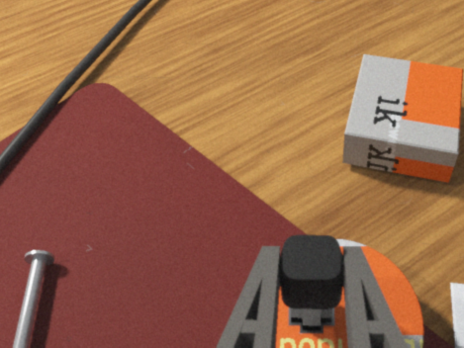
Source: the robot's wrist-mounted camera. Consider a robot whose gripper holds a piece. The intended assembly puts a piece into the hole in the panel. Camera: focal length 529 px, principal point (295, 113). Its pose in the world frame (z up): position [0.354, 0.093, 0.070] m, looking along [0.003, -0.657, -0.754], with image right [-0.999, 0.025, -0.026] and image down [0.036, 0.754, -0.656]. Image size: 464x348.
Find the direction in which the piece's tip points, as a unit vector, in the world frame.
[0.00, 0.00, -1.00]
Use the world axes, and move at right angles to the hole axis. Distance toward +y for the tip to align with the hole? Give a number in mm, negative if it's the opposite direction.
0.2
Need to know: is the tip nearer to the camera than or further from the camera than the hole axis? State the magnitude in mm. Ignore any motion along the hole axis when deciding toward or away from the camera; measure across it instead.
Further, 0.2 mm
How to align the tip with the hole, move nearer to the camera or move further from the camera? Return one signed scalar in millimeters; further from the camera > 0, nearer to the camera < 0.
-0.2
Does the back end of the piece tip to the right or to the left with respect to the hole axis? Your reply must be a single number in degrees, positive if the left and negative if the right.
0
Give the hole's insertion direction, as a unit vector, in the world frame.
[0.00, 0.00, -1.00]
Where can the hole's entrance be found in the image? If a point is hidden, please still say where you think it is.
(311, 311)
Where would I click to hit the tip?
(311, 306)
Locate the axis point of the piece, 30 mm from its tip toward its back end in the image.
(311, 260)
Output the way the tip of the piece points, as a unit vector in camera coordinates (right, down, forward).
[0.02, 0.66, 0.75]
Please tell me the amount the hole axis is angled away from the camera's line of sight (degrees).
21 deg
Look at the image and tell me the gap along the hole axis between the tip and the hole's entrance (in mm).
3.0 mm
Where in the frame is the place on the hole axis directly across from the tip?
(311, 307)
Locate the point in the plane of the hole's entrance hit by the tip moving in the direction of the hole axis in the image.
(311, 310)
